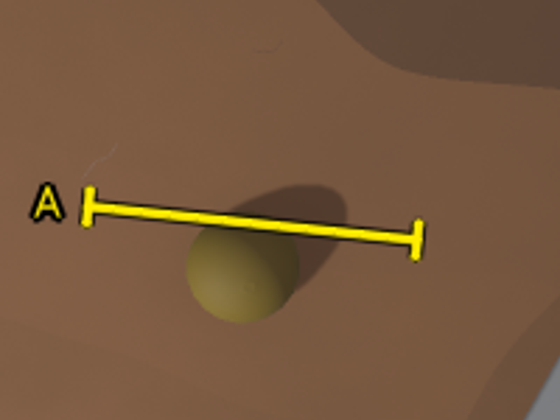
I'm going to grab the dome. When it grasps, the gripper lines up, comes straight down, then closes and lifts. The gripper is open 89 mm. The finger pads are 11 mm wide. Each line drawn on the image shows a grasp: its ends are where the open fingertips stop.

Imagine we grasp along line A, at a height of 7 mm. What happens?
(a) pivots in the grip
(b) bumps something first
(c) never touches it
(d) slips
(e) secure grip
d
